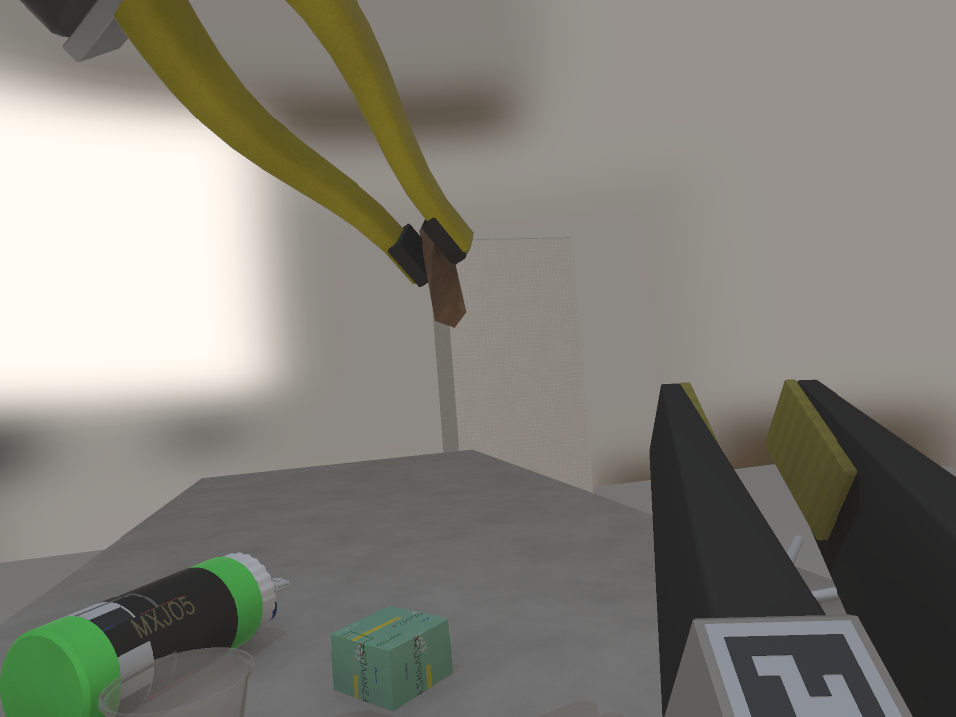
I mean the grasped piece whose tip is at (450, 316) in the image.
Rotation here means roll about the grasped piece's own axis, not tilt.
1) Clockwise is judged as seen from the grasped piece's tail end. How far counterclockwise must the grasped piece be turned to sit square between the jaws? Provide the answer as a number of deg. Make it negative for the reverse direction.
19
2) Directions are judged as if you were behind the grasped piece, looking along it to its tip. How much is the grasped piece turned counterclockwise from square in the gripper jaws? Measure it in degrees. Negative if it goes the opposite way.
-19
